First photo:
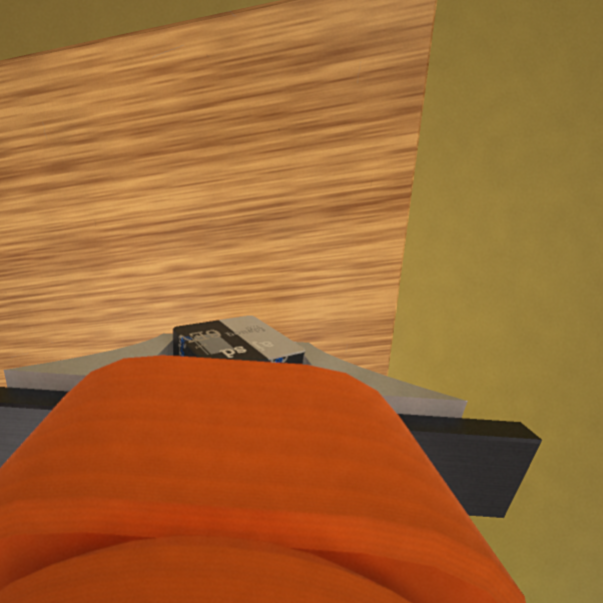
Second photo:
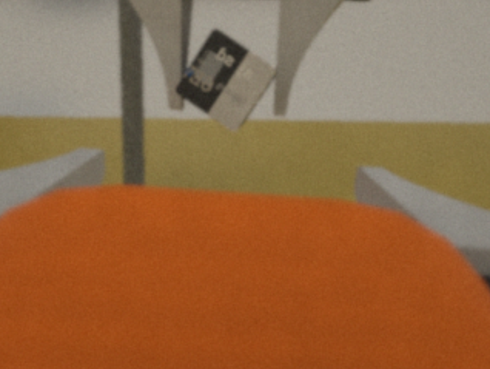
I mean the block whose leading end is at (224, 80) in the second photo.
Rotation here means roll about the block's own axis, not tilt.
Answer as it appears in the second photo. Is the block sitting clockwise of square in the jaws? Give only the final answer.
Yes
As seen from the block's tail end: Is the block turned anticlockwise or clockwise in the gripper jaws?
Anticlockwise
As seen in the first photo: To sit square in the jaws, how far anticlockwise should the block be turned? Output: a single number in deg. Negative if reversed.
-30.8
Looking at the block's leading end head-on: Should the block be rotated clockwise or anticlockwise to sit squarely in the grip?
Anticlockwise
